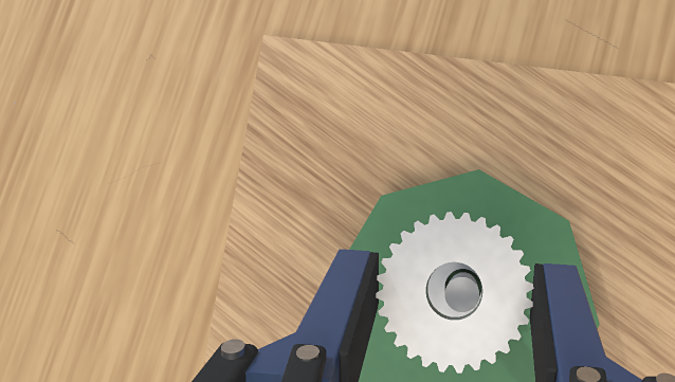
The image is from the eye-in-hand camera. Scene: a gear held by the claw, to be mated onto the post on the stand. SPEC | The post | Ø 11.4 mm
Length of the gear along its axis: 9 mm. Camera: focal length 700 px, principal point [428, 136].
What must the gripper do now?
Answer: Move the gear 2 mm to the right and 4 mm toward the bottom of the picture. Then guide it straight on.
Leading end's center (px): [454, 289]
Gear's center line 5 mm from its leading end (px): [454, 290]
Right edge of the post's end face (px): [479, 294]
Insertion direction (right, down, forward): [0.06, 0.16, 0.98]
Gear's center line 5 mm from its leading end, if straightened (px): [454, 290]
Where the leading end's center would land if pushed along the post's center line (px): [457, 282]
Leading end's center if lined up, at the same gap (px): [460, 304]
